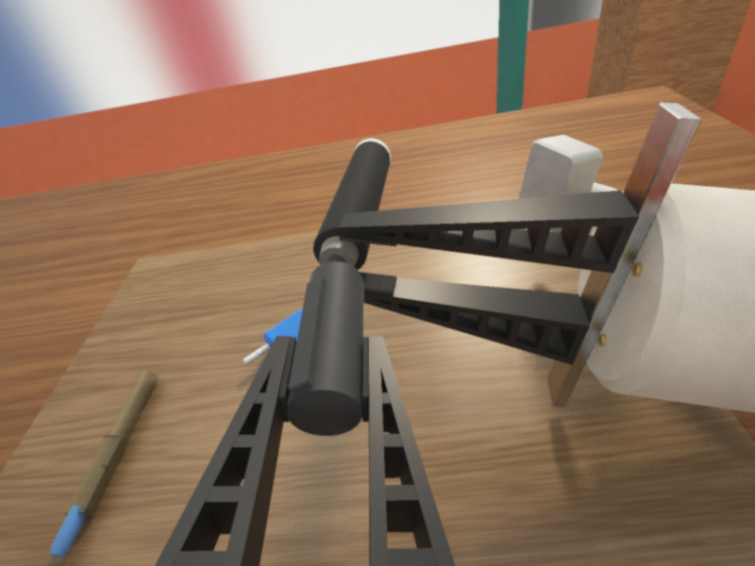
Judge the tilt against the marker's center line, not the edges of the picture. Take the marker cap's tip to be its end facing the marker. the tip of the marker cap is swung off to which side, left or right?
left

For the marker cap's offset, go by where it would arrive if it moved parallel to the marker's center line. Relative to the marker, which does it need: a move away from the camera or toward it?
away

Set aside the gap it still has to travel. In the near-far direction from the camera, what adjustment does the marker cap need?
Move it farther from the camera.

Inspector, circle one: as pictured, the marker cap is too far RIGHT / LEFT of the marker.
Right
